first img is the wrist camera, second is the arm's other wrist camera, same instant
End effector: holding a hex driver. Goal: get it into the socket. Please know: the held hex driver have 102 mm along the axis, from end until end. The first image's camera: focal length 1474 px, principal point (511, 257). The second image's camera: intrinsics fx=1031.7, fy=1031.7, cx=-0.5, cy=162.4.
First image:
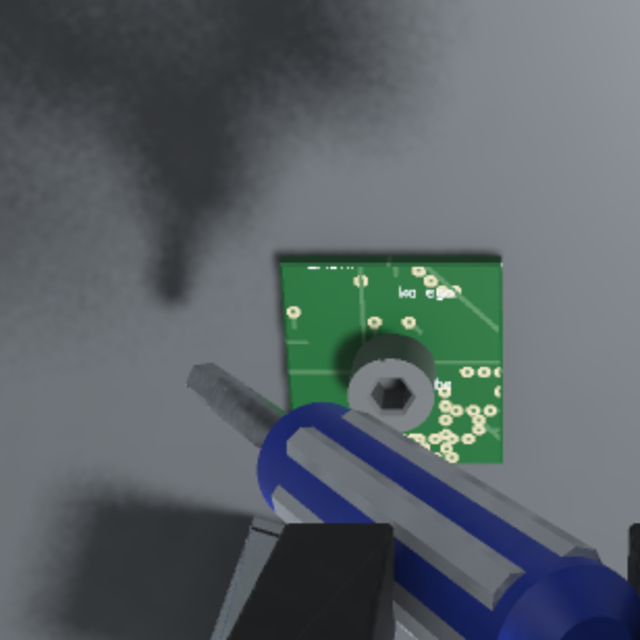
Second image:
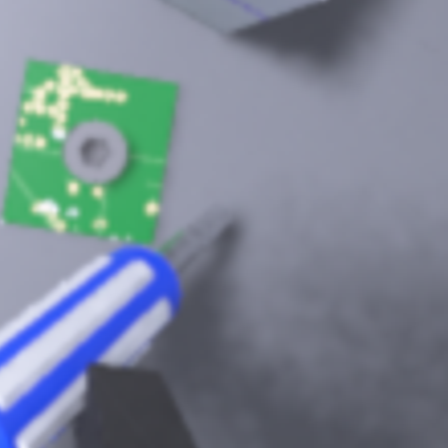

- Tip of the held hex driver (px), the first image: (203, 379)
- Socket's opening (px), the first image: (390, 396)
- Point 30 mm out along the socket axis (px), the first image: (373, 521)
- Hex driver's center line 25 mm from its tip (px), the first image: (262, 423)
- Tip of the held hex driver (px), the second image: (219, 216)
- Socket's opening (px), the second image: (95, 152)
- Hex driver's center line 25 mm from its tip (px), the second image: (177, 253)
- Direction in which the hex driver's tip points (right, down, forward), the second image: [0.47, -0.21, 0.85]
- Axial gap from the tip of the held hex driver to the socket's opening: 9.5 mm
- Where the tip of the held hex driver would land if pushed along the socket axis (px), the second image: (208, 212)
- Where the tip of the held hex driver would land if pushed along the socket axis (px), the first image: (216, 345)
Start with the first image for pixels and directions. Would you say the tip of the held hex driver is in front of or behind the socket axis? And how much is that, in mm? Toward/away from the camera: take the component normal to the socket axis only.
1.6 mm in front
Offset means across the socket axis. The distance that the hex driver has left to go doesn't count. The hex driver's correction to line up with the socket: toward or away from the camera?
Away
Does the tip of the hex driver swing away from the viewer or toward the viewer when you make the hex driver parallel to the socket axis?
Toward
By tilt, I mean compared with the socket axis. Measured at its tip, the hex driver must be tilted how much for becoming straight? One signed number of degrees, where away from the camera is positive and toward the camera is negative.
-24°
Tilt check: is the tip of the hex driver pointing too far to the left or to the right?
left
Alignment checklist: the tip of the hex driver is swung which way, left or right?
left
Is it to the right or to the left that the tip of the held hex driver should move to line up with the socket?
Right
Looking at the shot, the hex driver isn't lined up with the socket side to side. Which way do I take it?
Right
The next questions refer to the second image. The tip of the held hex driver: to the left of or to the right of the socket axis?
Right
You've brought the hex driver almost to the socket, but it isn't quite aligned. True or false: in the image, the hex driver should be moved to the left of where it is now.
True
